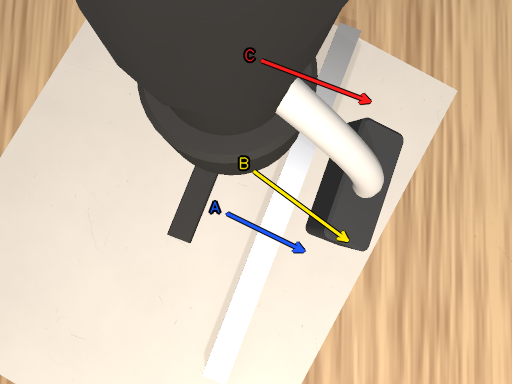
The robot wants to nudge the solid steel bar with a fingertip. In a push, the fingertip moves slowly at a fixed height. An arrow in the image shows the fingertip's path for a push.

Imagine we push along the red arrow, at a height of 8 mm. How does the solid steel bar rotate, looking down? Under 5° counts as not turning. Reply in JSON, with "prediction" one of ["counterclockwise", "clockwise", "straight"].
{"prediction": "clockwise"}

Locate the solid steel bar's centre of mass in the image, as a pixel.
(283, 197)
